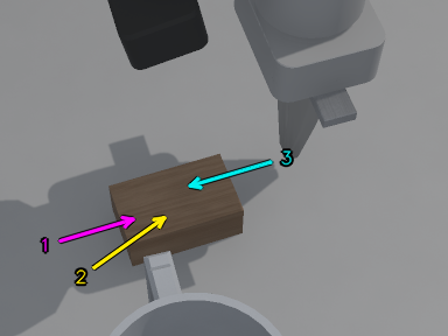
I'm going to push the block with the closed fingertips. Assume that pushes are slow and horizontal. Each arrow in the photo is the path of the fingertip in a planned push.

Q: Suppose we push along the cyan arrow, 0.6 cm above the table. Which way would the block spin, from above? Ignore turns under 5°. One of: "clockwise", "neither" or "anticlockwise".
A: anticlockwise
